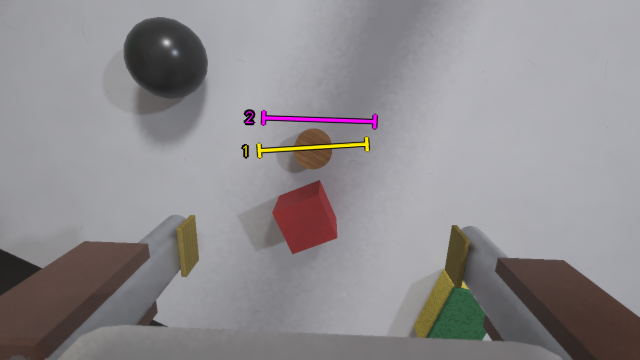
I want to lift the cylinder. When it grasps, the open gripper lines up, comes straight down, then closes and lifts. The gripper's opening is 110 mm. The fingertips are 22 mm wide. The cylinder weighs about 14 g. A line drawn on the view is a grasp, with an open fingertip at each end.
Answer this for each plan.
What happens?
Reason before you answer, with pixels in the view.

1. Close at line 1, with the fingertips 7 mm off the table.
Open fingertips: (259, 150) and (366, 144)
Way in: clear.
The fingers overlap it by 14 mm from their tips.
Width at the pads: 37 mm
Once gripped, the pads press on it head-on.
Weight: about 14 g
Center of mass: (313, 148), 1 mm horizontally from the middle of where it's gripped
The pads can hold that.
Answer: It's held firmly, and lifts cleanly.
